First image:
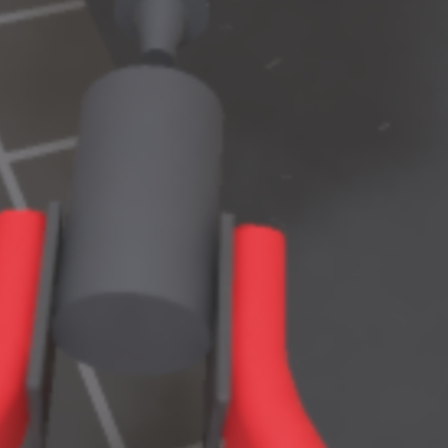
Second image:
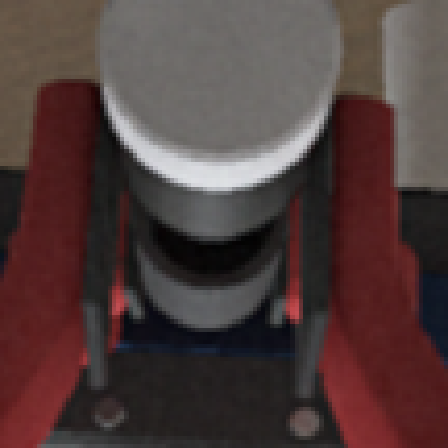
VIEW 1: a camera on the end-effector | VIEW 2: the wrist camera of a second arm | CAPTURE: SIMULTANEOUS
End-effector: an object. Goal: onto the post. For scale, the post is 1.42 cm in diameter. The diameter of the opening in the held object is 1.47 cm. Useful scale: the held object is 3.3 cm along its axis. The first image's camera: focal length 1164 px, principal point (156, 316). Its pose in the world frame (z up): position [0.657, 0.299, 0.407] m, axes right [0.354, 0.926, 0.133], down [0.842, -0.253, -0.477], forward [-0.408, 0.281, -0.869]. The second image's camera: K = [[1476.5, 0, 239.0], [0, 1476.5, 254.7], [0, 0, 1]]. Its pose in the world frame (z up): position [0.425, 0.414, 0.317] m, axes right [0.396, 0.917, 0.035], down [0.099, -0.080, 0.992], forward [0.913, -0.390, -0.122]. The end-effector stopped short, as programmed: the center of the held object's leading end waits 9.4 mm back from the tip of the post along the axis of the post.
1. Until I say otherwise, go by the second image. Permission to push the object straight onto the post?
Yes. It's lined up and straight, so guide it straight on.

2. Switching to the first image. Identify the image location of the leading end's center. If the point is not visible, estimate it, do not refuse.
(152, 114)

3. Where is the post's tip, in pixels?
(157, 60)

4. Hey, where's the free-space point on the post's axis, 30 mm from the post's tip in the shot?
(140, 246)

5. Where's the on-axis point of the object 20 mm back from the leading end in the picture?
(140, 241)

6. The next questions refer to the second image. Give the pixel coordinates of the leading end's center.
(210, 212)

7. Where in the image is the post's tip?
(211, 194)

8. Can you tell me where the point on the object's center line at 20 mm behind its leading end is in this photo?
(208, 243)

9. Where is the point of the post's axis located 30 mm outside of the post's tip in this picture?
(209, 244)

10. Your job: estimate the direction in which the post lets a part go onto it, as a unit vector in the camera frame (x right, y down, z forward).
[0.03, -0.17, -0.98]

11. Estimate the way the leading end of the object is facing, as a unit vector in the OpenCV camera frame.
[0.03, -0.17, -0.98]

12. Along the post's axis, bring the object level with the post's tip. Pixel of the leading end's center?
(211, 194)

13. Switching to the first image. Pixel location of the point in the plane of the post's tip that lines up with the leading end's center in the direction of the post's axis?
(157, 60)
